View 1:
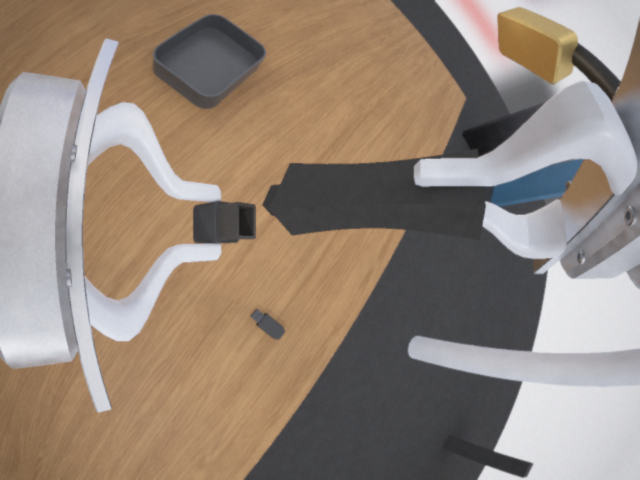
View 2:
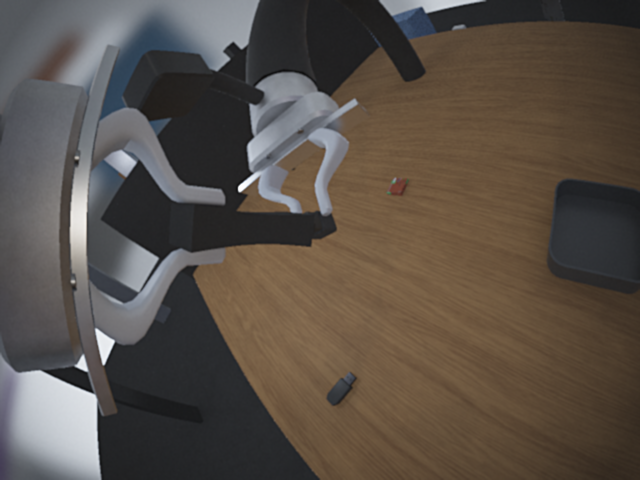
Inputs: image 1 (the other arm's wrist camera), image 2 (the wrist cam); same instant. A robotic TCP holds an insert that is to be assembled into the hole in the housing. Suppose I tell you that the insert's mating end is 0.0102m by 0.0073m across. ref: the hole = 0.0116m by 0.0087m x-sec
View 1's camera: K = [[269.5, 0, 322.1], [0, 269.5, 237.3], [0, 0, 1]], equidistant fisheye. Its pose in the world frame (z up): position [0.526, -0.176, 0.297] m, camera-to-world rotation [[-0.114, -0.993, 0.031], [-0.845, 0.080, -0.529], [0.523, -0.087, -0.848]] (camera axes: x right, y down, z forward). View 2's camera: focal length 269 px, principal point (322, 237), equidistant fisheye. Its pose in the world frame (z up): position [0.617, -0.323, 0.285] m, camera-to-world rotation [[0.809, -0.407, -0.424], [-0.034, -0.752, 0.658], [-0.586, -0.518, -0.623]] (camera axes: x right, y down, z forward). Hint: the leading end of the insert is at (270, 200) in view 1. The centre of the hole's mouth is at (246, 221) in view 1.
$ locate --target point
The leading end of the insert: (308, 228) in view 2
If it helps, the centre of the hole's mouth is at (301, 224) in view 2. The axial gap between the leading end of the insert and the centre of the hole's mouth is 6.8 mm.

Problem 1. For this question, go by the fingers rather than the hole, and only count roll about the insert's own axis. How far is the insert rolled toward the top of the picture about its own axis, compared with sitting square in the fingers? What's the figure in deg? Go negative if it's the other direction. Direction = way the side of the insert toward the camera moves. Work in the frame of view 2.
-10
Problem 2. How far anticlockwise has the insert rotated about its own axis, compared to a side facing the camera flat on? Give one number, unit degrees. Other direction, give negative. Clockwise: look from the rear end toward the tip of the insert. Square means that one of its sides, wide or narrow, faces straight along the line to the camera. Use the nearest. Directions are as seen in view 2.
-5
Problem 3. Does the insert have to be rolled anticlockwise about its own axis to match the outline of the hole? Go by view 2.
Yes
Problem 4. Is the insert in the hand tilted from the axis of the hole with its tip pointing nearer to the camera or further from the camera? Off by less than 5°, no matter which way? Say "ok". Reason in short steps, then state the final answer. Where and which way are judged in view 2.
If it were straight, the insert would be seen about 37° from end-on
It's seen about 39° from end-on
Its rear end leans 39 - 37 = 2° further from the camera, so its tip points nearer to the camera
So: ok
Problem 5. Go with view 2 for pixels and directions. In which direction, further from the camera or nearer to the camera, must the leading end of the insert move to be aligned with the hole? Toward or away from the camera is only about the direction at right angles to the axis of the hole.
Further
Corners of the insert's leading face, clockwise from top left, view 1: (270, 185), (278, 196), (270, 215), (261, 204)
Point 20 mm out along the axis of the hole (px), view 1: (288, 217)
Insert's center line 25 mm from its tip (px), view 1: (326, 197)
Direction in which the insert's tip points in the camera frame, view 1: [-0.89, -0.02, 0.45]
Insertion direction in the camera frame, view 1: [-0.89, 0.02, 0.45]
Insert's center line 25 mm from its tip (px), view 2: (277, 227)
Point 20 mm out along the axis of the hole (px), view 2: (279, 222)
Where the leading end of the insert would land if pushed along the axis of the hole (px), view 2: (315, 229)
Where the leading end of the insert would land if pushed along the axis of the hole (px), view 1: (257, 202)
